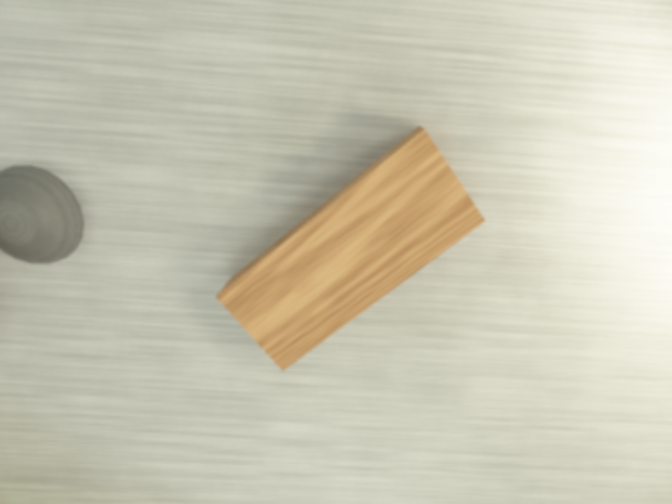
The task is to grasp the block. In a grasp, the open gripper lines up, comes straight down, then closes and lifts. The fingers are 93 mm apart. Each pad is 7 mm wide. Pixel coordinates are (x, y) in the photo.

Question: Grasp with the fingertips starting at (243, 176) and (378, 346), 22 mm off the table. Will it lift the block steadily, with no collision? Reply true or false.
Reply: true
